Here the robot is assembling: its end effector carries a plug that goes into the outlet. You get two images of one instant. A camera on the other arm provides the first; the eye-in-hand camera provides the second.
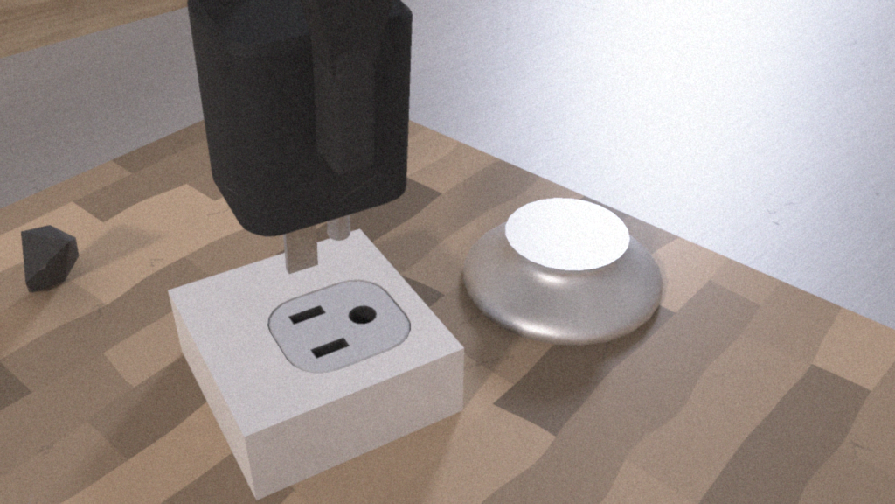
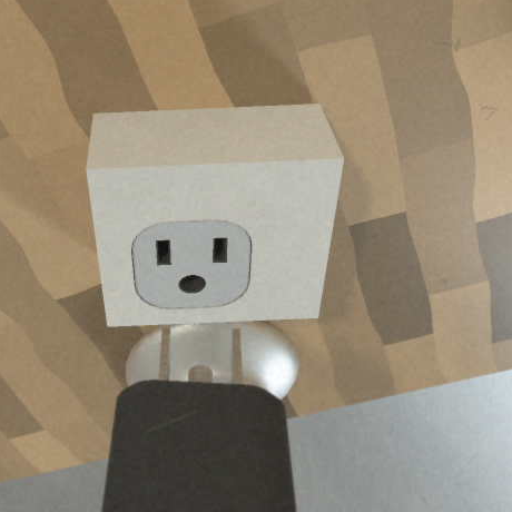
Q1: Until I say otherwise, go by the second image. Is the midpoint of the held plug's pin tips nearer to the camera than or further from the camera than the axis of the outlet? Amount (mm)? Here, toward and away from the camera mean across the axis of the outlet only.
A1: Nearer, 4.2 mm
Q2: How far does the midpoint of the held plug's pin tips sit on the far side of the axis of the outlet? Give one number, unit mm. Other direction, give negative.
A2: -4.2
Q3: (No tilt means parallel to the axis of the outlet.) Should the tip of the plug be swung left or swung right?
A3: It should be swung left.
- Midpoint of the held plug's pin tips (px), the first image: (313,242)
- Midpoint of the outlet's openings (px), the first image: (339,323)
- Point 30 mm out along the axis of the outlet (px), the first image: (329,214)
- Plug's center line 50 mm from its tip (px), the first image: (301,22)
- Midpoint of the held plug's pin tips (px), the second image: (200,352)
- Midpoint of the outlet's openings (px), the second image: (191,267)
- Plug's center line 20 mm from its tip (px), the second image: (199,464)
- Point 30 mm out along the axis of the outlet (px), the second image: (202,394)
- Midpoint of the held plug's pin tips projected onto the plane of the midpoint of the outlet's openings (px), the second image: (192,254)
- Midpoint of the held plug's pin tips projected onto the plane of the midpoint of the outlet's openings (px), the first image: (322,329)
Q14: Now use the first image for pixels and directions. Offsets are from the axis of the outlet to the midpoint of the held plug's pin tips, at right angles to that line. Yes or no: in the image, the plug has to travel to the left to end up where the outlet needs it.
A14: No
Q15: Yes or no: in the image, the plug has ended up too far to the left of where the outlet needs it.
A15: Yes
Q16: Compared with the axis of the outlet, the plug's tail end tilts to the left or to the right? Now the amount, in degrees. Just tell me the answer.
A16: Right, 2°
